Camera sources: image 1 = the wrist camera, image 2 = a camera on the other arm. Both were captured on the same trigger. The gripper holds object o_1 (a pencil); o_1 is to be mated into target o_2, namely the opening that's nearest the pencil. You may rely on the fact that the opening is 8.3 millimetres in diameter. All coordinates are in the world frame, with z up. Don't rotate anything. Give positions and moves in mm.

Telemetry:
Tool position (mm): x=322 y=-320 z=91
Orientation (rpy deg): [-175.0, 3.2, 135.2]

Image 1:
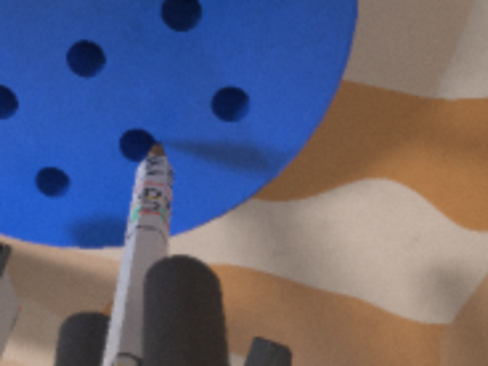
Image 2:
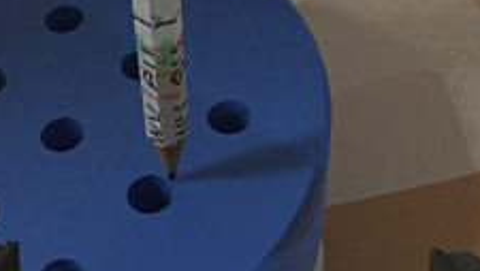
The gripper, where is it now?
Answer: x=322 y=-320 z=91
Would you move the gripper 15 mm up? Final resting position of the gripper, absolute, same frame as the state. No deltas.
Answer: x=322 y=-320 z=106
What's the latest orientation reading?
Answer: [-175.0, 3.2, 135.2]
